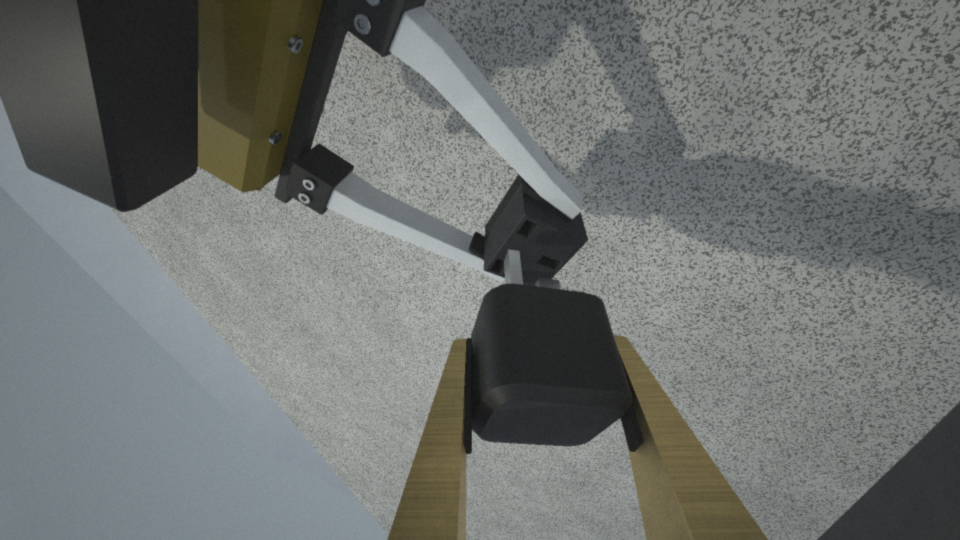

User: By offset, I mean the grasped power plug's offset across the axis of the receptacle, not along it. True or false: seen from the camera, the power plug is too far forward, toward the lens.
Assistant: False
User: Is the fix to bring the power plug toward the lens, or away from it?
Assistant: Toward the lens, 2.5 mm.
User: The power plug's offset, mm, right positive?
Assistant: -2.8 mm
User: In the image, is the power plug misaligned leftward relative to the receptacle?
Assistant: Yes
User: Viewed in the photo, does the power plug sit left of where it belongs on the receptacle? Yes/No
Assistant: Yes
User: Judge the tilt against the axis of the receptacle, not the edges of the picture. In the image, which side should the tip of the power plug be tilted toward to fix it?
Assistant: Right
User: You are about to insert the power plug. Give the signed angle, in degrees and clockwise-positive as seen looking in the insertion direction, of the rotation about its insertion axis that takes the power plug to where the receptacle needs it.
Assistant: +14.6°
